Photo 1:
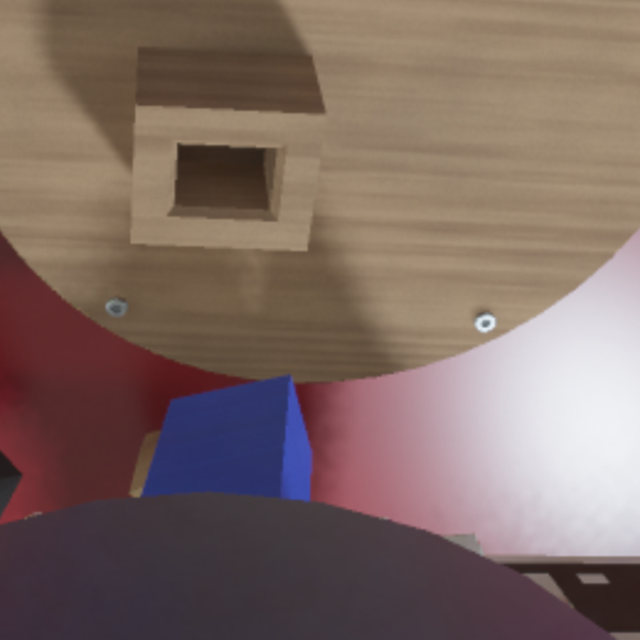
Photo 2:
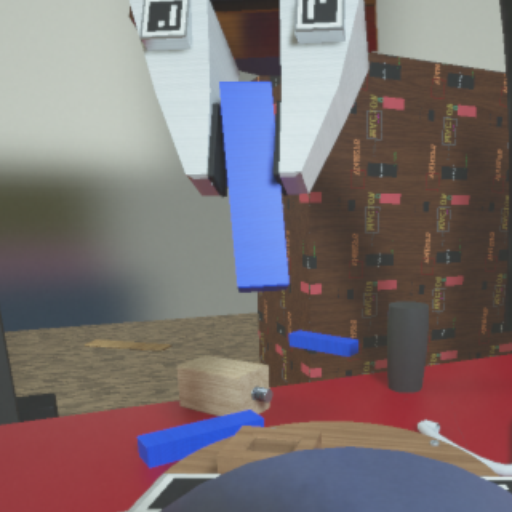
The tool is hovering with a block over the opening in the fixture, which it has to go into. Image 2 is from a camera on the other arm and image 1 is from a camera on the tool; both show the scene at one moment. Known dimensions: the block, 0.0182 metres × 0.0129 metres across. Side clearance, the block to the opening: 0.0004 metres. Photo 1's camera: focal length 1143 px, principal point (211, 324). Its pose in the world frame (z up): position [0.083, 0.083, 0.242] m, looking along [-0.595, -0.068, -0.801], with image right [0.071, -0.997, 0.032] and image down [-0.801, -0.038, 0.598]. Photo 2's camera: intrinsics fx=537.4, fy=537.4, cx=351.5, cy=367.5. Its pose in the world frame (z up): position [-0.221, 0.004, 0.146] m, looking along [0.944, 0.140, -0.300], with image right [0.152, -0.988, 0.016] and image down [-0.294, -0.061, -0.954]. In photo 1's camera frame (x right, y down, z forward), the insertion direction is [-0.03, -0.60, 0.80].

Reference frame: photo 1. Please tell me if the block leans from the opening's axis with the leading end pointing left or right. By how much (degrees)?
Right, 6.0 degrees

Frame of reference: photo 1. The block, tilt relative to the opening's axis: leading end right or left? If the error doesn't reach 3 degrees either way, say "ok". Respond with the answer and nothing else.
Right

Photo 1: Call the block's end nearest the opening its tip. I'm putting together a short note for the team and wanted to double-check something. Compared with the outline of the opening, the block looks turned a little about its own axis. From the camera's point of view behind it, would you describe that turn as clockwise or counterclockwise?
Counterclockwise

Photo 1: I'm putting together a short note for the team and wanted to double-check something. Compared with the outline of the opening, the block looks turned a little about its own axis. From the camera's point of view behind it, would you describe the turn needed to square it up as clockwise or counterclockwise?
Clockwise

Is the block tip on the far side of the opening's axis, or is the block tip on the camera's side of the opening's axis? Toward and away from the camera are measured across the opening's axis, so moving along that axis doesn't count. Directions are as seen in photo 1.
Far side

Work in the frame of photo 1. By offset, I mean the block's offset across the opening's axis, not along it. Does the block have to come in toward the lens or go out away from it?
in

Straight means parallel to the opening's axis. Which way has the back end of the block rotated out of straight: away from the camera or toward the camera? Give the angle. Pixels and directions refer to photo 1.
Toward the camera, 16.9°

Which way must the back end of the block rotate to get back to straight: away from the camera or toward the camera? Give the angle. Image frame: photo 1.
Away from the camera, 16.9°

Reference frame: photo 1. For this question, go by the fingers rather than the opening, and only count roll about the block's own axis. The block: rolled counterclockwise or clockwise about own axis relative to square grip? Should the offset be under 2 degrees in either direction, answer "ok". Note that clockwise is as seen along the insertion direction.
Counterclockwise
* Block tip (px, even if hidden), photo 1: (241, 424)
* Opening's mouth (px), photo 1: (225, 181)
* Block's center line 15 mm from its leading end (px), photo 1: (233, 471)
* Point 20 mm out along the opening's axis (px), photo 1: (229, 237)
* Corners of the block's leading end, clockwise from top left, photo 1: (175, 400), (288, 376), (307, 448), (197, 470)
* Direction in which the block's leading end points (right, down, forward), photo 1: [0.10, -0.35, 0.93]
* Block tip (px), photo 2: (263, 289)
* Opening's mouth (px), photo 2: (271, 443)
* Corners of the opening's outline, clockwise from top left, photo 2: (254, 434), (298, 437), (289, 452), (243, 448)
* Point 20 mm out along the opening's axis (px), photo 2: (270, 397)
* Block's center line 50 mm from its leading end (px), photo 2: (251, 153)
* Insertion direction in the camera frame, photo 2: [-0.02, 0.95, 0.30]
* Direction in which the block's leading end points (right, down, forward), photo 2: [0.09, 1.00, 0.01]
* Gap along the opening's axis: 64.4 mm
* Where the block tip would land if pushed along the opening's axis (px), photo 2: (268, 448)
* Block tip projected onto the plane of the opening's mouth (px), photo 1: (224, 203)

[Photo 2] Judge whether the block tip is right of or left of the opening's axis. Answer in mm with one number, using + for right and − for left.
-1.3

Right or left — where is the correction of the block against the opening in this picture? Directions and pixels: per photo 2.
Right
